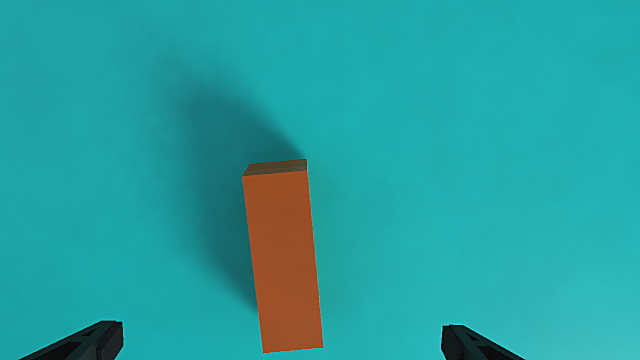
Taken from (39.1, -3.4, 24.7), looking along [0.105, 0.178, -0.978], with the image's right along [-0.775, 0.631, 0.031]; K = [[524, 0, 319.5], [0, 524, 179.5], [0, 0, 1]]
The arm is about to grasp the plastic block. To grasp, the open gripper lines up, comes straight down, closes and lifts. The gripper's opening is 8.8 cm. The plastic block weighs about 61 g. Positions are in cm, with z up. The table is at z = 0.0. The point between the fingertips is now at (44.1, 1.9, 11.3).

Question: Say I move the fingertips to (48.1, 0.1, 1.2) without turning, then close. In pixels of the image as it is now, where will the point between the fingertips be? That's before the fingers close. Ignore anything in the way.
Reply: (201, 252)

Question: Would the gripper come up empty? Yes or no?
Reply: Yes
